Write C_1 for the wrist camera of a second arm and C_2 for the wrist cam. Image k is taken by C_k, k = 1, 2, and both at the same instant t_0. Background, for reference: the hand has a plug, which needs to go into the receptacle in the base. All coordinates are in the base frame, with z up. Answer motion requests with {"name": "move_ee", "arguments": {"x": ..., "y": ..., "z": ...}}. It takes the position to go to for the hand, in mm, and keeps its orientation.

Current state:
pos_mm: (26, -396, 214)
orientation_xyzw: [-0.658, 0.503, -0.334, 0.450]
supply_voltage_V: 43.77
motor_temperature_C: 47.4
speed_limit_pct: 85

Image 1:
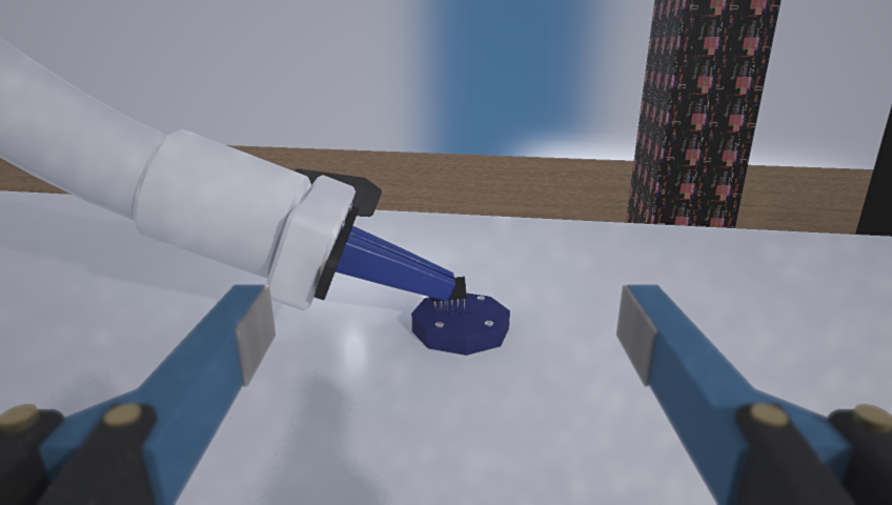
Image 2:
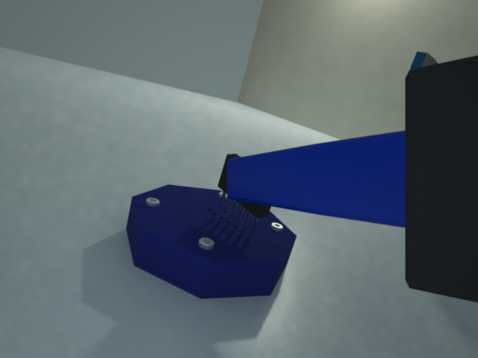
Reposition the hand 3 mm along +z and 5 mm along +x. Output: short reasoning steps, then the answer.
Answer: Now at (26, -396, 214)
Move by (5, 0, 3)
x: 26 + 5 = 31
y: -396 + 0 = -396
z: 214 + 3 = 217
Answer: {"name": "move_ee", "arguments": {"x": 31, "y": -396, "z": 217}}
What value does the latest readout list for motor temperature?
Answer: 47.4 C
